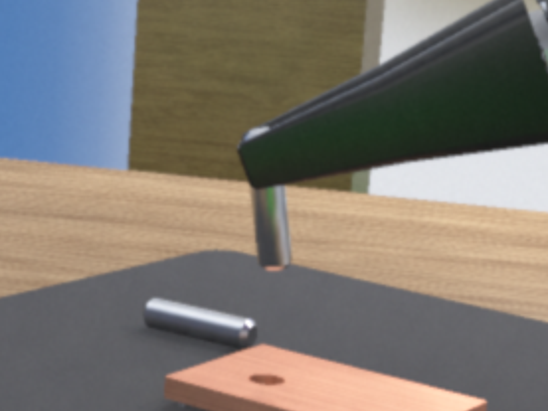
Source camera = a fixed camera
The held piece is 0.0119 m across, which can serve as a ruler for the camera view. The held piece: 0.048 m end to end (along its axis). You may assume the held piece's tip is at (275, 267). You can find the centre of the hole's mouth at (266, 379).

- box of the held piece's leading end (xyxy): [264, 263, 287, 270]
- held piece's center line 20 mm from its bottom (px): (269, 210)
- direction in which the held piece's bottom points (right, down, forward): [0.10, 0.95, 0.28]
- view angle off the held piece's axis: 72 degrees
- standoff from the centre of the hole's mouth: 39.8 mm
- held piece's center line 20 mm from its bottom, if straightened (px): (280, 209)
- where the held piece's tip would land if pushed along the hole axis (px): (267, 379)
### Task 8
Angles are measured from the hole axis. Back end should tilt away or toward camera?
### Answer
away
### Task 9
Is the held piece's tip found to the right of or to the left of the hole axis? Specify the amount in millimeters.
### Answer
0.2 mm right
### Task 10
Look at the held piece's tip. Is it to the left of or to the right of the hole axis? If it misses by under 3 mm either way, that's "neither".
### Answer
neither
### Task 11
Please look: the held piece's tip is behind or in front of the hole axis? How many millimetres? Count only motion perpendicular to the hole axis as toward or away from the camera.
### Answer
Hard to tell from this view: probably between 8.0 mm in front and 3.0 mm behind. A closer look or another angle would help.
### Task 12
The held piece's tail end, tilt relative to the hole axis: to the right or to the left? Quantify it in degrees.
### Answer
10 degrees left
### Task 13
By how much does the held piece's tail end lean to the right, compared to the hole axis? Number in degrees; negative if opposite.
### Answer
-10
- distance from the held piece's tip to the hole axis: 0.2 mm
